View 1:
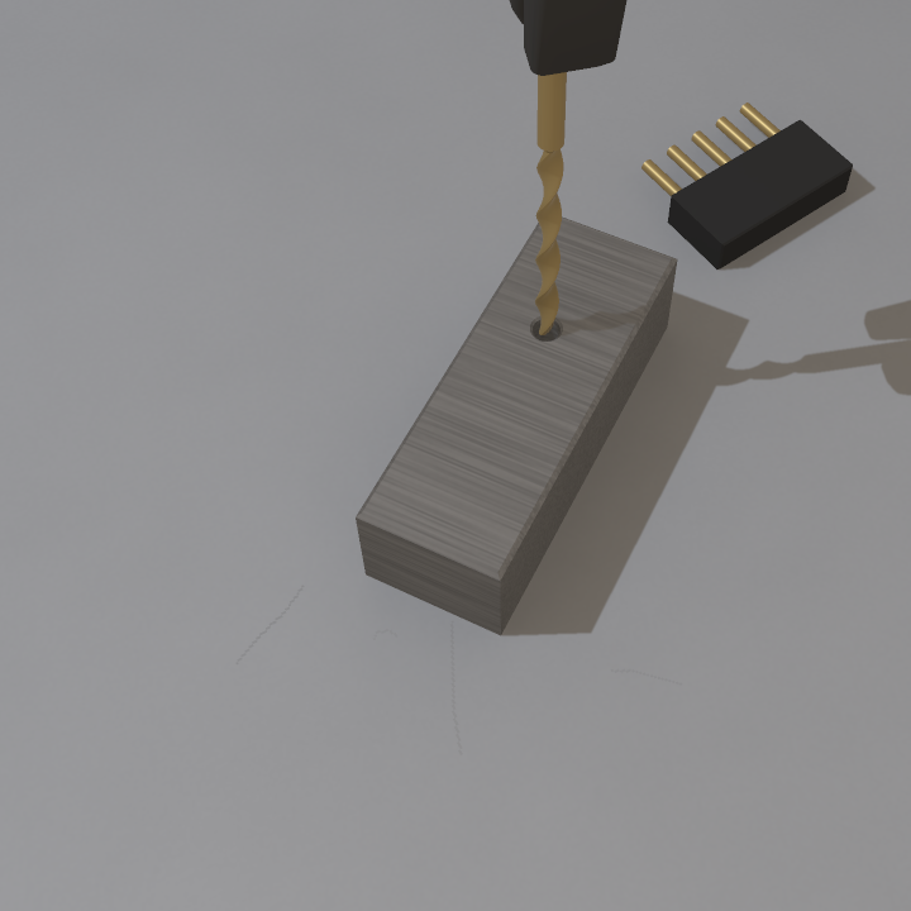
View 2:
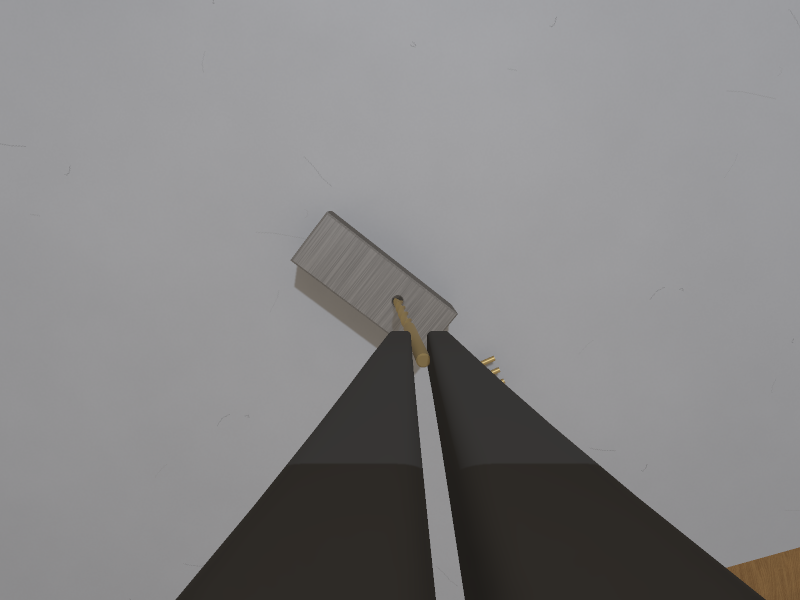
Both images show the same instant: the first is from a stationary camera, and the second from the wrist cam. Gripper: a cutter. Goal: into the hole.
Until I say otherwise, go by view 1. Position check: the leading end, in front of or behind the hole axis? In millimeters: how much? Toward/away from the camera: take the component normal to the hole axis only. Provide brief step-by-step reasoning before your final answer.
Leading end at (546, 327), hole at (546, 328)
Gap along the axis ≈ 0.2 mm
Pushed straight in, it lands at (546, 328)
Its miss has a component of 0.0 px toward the viewer
Scale that way ≈ 5.94 px/mm
Offset = 0.0 / 5.94 = 0.0 mm
Answer: 0.0 mm

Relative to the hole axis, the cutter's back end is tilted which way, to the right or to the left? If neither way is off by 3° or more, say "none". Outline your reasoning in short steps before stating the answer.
Leading end at (546, 327)
30 mm back along its center line: (550, 165)
If it were straight, that would be at (551, 176)
The difference has a component of 1.7 px to the left
At about 8.42 px/mm, that's 1.7 / 8.42 = 0.2 mm
Its back end leans asin(0.2 / 30) = 0° that way
Answer: none

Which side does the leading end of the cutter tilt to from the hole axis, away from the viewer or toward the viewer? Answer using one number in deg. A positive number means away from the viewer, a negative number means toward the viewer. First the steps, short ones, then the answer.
If it were straight, the cutter would be seen about 37° from end-on
It's seen about 40° from end-on
Its back end leans 40 - 37 = 3° away from the viewer, so its leading end points toward the viewer
Answer: -3
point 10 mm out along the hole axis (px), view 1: (548, 282)
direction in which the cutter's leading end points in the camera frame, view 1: [0.03, 0.57, 0.82]
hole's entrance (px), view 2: (397, 301)
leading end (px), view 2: (397, 301)
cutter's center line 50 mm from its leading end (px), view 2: (417, 345)
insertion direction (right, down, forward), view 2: [-0.04, -0.20, 0.98]
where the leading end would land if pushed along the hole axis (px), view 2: (397, 301)

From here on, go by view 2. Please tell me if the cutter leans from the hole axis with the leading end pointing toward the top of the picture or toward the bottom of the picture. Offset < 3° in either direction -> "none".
none

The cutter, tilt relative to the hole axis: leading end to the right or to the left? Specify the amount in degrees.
left, 3°
